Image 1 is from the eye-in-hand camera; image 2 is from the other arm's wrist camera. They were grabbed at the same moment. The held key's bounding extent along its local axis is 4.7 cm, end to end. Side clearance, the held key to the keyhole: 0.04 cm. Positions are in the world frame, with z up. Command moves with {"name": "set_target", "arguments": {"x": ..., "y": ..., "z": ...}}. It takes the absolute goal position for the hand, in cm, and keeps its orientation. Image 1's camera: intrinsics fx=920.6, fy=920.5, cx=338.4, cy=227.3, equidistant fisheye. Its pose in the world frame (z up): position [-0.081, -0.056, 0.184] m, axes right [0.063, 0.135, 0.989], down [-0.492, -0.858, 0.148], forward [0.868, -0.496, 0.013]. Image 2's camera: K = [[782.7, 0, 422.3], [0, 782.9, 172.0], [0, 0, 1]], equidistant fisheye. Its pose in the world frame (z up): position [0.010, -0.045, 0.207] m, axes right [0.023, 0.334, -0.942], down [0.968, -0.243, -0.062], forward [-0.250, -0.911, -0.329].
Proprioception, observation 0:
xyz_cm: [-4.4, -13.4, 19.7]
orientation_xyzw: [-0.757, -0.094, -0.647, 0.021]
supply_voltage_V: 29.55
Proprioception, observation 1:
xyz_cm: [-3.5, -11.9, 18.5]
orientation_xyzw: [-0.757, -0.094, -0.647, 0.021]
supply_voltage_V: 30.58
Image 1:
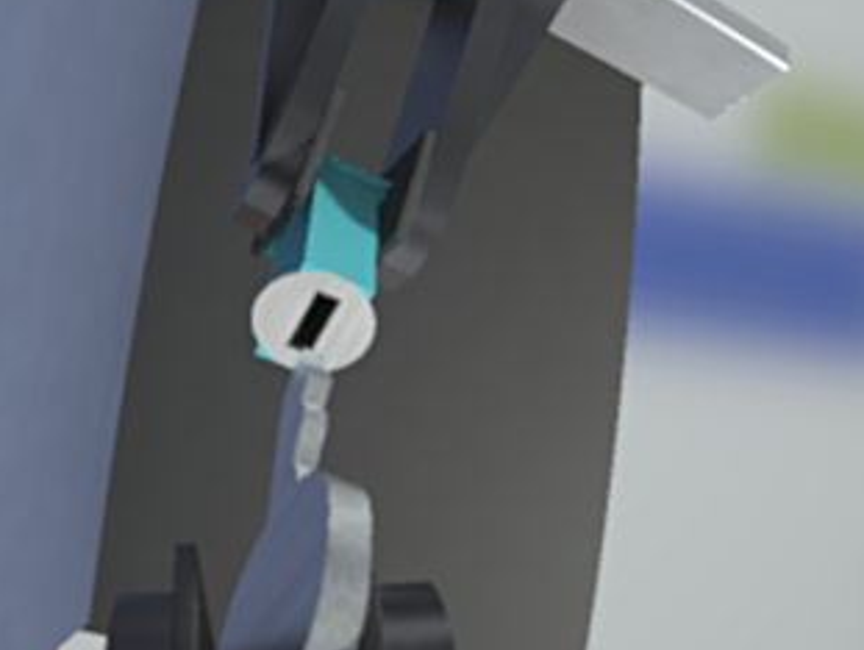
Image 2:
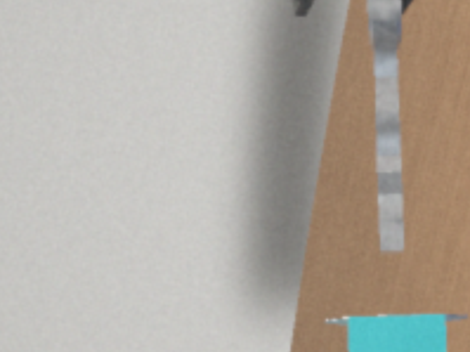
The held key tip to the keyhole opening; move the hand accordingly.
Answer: {"name": "set_target", "arguments": {"x": -2.8, "y": -11.9, "z": 18.5}}
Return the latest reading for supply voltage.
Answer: 30.58 V
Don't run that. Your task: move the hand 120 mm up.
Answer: {"name": "set_target", "arguments": {"x": -3.5, "y": -11.9, "z": 30.5}}
